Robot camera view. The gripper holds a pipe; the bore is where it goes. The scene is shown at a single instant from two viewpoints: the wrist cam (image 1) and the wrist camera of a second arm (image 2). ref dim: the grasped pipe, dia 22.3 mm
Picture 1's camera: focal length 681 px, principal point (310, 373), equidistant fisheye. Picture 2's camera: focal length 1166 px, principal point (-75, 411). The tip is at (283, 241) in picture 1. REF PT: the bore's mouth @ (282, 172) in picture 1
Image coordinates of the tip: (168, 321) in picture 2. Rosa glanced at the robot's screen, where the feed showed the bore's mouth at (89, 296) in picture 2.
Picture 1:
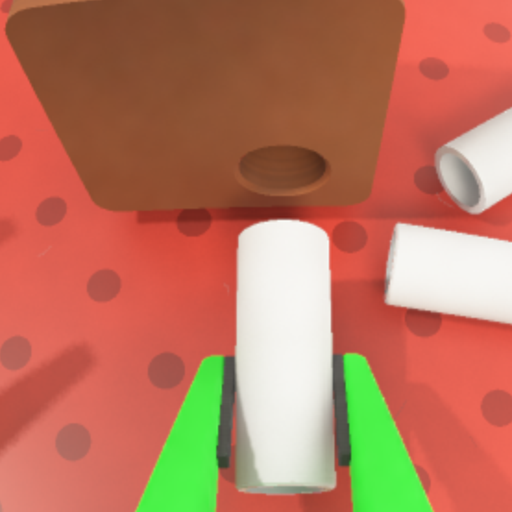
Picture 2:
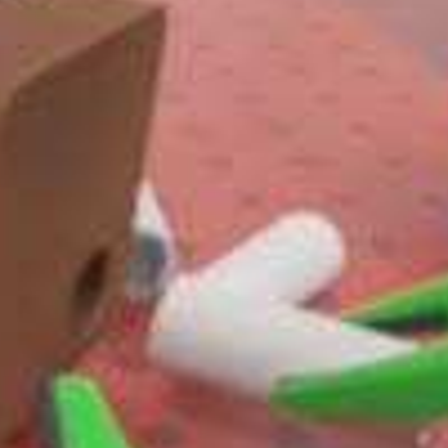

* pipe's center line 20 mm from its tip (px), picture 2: (251, 348)
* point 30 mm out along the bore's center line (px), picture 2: (208, 334)
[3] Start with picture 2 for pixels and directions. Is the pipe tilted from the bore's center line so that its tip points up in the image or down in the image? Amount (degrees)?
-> 0°
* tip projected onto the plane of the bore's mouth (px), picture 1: (283, 172)
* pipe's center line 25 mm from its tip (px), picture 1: (283, 337)
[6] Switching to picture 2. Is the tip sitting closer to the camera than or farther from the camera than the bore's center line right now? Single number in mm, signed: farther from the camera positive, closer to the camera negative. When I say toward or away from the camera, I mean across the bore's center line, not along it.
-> +0.1
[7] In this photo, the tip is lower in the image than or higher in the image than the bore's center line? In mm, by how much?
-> 0.1 mm higher
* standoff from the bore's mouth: 20.1 mm
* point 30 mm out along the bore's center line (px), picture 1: (283, 278)
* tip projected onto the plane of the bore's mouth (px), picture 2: (90, 296)
